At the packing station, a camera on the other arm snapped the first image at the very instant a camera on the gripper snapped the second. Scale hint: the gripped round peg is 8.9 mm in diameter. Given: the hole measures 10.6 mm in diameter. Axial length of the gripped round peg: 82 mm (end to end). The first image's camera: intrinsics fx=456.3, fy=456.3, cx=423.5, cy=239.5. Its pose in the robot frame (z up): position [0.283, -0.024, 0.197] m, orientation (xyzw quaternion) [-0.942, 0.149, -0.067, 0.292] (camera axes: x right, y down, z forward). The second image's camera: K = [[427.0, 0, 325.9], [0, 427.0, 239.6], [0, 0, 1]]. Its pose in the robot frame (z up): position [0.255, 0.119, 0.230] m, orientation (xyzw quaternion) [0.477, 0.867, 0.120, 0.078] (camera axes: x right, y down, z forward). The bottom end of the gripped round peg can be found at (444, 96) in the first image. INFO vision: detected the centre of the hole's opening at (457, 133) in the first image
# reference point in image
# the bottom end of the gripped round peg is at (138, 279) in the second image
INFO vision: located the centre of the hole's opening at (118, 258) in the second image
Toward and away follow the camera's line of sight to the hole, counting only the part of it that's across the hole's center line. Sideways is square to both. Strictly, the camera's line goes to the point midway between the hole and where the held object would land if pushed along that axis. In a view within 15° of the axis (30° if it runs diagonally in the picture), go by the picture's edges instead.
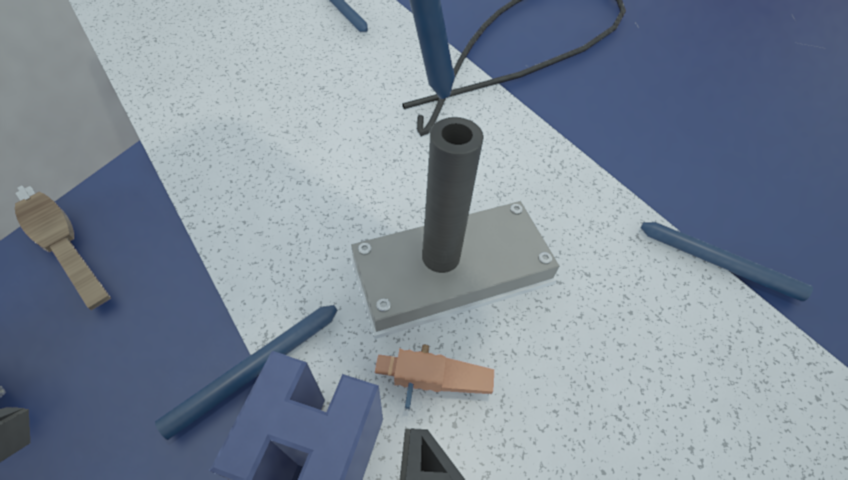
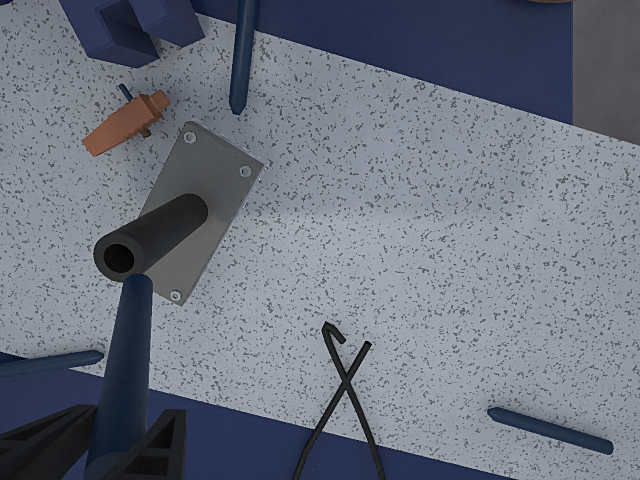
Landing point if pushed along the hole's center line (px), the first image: (443, 114)
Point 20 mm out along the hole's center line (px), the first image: (463, 82)
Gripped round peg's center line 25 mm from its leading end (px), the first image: (428, 17)
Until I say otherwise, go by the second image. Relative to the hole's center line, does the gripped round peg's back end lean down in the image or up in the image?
Down
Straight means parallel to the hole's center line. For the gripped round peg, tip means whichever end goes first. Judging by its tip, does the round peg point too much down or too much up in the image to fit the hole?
up
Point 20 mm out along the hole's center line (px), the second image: (86, 280)
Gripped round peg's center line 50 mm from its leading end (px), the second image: (128, 364)
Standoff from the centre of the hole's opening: 0.007 m
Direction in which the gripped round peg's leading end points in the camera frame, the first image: [0.22, 0.75, 0.63]
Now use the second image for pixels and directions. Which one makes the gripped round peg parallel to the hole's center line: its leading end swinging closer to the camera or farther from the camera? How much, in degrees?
Closer, 16°
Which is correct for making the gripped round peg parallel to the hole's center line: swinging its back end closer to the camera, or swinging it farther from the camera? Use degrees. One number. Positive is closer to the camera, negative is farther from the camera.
-16
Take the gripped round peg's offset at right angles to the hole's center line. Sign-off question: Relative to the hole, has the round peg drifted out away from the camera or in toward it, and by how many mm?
In toward the camera, 5 mm
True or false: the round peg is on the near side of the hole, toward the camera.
True
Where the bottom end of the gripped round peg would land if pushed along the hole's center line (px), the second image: (148, 271)
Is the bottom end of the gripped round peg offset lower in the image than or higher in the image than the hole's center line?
Lower
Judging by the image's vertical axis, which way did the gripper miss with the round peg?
Down
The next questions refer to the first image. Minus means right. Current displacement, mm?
5 mm
